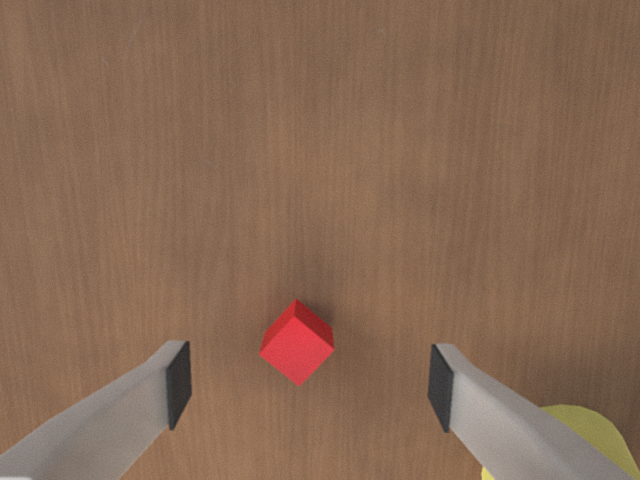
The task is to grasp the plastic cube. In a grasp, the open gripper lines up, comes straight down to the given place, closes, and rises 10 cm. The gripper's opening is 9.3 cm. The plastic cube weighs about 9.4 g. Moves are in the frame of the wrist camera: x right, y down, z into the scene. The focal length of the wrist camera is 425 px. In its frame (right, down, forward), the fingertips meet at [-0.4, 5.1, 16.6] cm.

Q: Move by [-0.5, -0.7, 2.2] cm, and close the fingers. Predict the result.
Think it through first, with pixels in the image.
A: Open fingertips: [195, 336] and [405, 338]
Their height above the table: 0.6 cm
Way in: clear.
The fingers overlap it by 1.6 cm from their tips.
Width at the pads: 3.0 cm
Once gripped, the pads press on it head-on.
Weight: about 9.4 g
Center of mass: [297, 340], 0.1 cm horizontally from the middle of where it's gripped
The pads can hold that.
Answer: It's held firmly, and lifts cleanly.

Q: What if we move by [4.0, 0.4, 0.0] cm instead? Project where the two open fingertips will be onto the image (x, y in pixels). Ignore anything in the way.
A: [293, 378] and [530, 380]

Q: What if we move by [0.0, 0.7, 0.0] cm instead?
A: [191, 386] and [429, 389]

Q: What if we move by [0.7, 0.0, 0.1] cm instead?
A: [209, 367] and [445, 370]

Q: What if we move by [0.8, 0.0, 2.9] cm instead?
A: [226, 348] and [429, 350]
